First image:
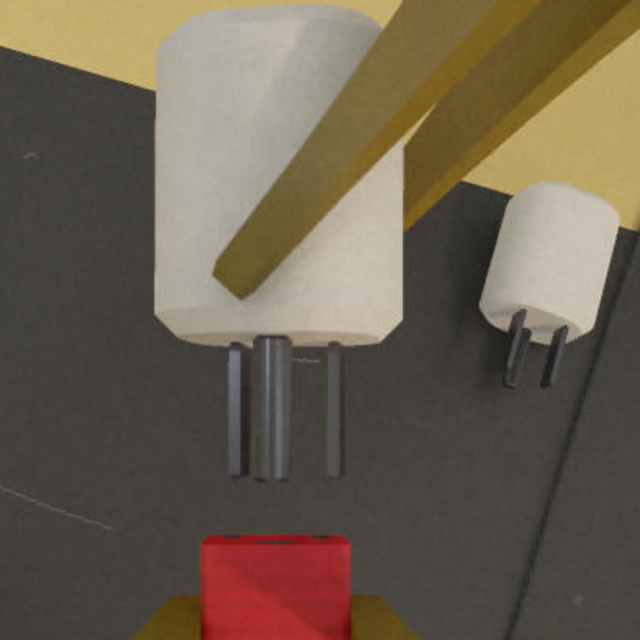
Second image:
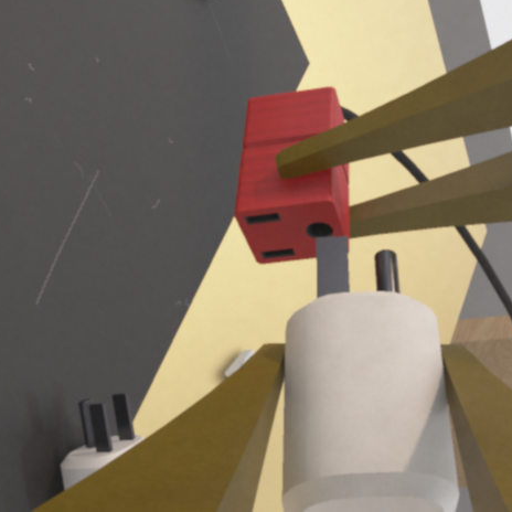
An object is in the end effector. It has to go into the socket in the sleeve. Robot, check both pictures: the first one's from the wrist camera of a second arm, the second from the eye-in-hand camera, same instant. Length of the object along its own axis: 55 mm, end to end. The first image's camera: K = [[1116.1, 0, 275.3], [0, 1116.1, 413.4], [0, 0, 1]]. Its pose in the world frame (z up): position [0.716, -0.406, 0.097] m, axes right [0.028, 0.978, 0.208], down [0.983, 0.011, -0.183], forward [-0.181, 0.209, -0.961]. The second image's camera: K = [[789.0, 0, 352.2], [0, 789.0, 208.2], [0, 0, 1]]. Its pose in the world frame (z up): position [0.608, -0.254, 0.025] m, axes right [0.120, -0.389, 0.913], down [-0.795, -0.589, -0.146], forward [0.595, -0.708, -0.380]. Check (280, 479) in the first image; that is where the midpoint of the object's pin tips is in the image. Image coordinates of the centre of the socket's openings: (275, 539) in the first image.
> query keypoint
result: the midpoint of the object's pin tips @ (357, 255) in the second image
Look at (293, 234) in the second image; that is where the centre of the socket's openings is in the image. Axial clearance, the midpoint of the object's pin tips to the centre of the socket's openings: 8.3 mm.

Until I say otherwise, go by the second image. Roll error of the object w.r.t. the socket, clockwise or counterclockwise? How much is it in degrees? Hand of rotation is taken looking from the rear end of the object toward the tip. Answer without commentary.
Clockwise, 10°

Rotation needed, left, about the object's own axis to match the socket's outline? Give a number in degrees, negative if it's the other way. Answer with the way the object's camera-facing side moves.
10

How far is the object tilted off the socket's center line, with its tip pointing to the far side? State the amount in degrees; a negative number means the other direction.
1

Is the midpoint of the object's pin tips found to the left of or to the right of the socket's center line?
Right

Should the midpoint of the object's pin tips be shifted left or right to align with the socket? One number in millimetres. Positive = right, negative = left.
-13.8

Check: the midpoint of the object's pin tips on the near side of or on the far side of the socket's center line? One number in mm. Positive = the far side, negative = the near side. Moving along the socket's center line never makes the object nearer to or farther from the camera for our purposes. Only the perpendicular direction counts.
-3.9

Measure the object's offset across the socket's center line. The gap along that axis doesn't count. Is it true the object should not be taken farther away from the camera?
No

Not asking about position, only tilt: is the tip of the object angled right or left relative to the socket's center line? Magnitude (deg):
Left, 2°
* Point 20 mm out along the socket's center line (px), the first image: (275, 394)
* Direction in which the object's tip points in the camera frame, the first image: [0.00, 1.00, -0.01]
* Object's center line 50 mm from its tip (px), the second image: (369, 494)
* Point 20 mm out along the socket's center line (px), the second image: (288, 312)
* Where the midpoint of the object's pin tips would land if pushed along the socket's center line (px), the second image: (357, 224)
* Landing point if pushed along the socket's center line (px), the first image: (280, 546)
